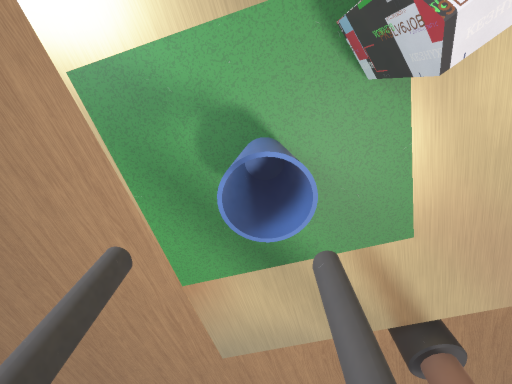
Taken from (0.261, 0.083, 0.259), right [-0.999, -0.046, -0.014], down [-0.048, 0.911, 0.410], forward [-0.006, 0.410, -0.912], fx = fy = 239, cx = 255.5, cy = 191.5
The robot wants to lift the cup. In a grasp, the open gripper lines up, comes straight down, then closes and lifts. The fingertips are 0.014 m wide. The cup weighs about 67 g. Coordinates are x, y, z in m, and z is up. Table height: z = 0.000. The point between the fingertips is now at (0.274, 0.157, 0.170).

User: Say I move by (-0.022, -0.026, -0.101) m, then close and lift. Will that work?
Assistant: No.

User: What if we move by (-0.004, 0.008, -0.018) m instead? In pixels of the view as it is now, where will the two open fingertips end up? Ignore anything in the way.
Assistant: (159, 247) and (311, 250)

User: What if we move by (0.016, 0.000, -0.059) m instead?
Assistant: (151, 199) and (271, 201)
